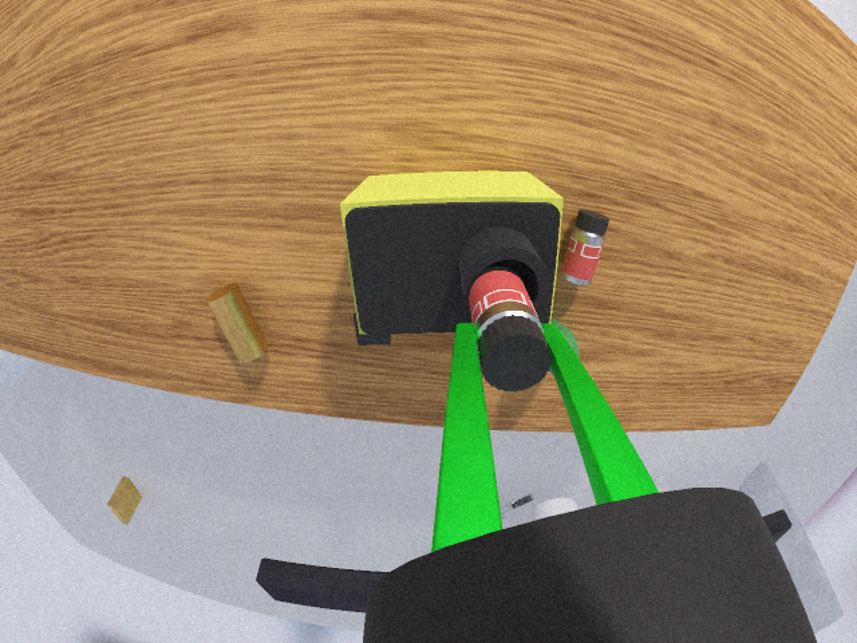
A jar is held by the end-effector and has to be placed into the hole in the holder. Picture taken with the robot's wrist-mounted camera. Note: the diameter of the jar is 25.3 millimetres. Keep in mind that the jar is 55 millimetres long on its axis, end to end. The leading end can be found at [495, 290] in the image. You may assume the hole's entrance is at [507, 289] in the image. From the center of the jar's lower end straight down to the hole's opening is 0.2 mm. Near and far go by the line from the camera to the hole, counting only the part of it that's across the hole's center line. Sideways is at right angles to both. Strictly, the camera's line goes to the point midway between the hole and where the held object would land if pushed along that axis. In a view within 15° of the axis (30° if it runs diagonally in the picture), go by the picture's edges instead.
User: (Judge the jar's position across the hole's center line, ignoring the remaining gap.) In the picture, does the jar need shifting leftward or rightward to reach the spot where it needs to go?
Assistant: It needs shifting rightward.
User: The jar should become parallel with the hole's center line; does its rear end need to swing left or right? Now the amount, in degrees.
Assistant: 0°
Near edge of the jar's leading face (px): [488, 270]
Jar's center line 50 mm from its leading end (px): [514, 355]
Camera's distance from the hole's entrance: 17.6 cm
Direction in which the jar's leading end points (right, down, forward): [0.00, -0.53, 0.85]
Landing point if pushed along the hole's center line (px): [495, 290]
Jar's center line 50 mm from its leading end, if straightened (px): [514, 355]
